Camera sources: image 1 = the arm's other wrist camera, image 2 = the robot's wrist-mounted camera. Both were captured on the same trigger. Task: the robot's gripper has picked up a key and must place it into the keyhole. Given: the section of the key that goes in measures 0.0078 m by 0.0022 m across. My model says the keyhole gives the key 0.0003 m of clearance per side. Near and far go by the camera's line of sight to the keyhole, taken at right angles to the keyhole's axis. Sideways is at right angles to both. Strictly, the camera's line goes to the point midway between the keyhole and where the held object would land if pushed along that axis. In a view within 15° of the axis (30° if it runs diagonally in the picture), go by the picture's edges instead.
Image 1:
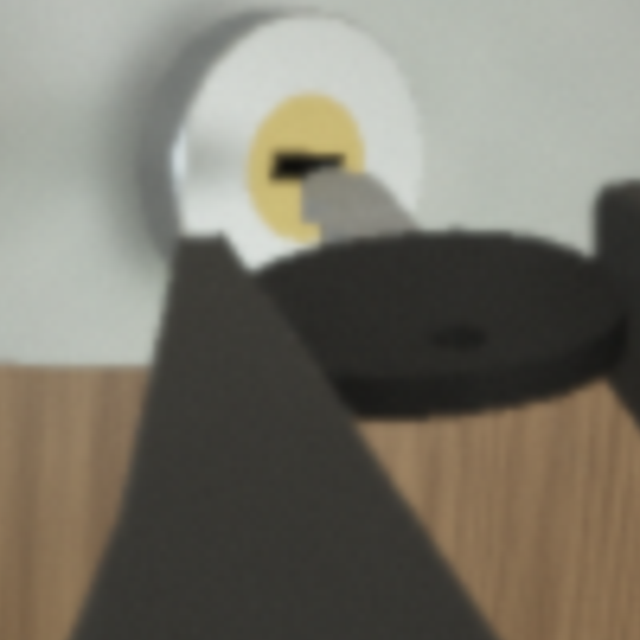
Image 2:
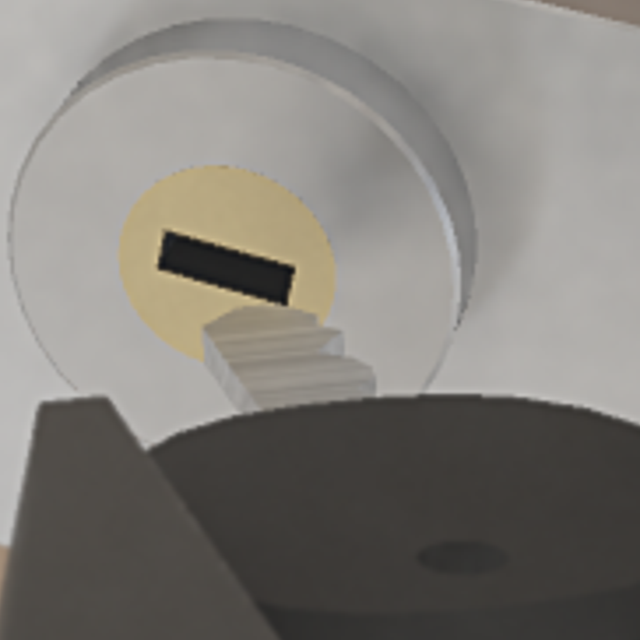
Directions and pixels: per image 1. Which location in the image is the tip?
(326, 182)

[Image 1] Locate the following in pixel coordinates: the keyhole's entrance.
(307, 167)

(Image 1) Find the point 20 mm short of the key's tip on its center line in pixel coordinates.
(381, 257)

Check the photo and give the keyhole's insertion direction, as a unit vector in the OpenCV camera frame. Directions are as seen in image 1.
[-0.44, -0.02, 0.90]

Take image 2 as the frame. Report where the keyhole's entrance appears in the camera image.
(225, 267)

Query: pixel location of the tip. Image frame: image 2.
(257, 323)

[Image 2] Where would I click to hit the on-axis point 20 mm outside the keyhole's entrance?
(144, 408)

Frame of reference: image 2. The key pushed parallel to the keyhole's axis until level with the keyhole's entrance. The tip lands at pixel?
(284, 272)

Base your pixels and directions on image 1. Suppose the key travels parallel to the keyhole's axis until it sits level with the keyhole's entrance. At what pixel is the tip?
(275, 174)

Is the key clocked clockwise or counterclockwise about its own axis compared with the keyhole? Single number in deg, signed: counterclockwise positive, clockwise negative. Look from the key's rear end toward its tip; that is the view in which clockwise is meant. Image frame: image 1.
14

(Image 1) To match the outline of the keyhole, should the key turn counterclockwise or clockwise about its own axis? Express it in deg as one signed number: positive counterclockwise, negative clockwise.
-14

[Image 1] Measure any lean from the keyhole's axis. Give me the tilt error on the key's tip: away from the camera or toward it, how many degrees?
Away from the camera, 23°

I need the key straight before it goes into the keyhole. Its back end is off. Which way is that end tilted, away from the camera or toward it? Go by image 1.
Toward the camera.

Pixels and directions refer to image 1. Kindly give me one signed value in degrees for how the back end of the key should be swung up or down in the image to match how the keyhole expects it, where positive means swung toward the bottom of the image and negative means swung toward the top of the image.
-14°

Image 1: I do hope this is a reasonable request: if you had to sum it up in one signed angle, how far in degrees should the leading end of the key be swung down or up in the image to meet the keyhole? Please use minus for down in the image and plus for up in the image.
-14°

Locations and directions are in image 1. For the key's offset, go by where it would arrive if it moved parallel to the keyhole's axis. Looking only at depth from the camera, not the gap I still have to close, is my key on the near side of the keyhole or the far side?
It's on the near side.

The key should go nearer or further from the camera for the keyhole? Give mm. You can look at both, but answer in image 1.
Further, 4 mm.

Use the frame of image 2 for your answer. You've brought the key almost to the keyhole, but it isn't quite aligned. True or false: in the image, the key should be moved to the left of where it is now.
True

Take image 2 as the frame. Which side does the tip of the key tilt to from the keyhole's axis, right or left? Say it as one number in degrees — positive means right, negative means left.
-19

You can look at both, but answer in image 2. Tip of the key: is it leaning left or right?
Left.
